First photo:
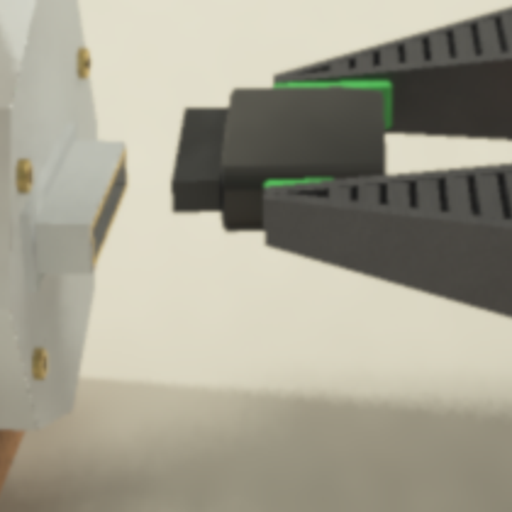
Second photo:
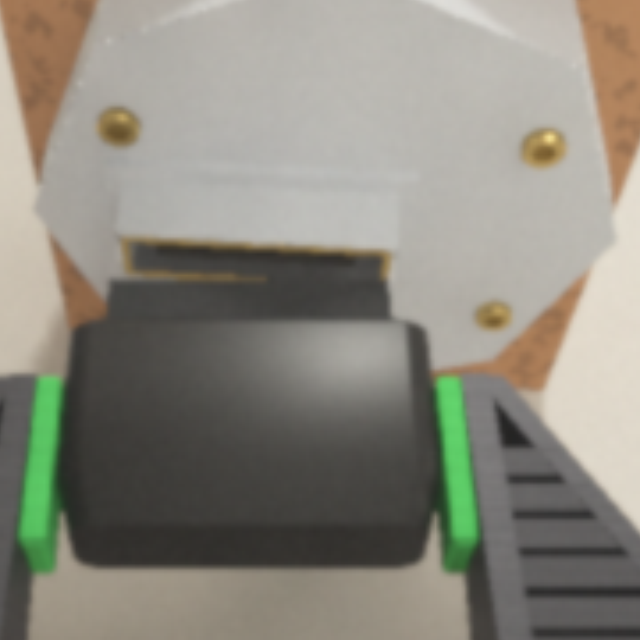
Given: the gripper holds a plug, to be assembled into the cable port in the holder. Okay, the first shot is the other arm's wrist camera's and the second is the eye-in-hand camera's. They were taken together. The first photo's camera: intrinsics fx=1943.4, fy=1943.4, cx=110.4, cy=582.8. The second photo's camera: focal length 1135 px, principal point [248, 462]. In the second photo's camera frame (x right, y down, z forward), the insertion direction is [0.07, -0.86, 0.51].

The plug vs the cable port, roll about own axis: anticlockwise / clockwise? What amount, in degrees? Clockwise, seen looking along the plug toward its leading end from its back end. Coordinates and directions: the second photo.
0°
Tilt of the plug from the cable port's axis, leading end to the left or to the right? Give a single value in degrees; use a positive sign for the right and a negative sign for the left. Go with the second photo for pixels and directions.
-4
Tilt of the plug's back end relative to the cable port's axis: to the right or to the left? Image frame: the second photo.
right
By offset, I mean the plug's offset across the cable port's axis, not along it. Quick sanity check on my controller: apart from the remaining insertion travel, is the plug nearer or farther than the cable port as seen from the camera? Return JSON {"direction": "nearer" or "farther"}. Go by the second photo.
{"direction": "nearer"}
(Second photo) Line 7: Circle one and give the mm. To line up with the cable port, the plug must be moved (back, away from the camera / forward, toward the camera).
Back, away from the camera, 7 mm
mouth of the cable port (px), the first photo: [110, 205]
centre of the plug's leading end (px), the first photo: [178, 158]
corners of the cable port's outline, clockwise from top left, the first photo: [125, 152], [126, 183], [94, 261], [92, 229]
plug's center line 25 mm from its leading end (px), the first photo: [356, 155]
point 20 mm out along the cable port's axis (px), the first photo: [248, 207]
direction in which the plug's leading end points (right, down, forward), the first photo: [-0.99, -0.01, 0.11]
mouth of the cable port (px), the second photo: [255, 262]
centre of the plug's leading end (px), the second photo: [248, 292]
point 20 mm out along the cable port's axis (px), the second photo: [242, 413]
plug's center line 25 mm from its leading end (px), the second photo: [248, 509]
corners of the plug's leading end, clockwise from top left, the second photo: [108, 277], [388, 277], [384, 306], [113, 306]
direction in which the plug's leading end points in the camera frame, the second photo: [0.00, -0.86, 0.52]
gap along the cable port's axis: 10 mm
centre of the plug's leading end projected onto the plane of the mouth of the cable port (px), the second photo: [255, 217]
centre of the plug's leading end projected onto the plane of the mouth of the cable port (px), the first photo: [107, 157]
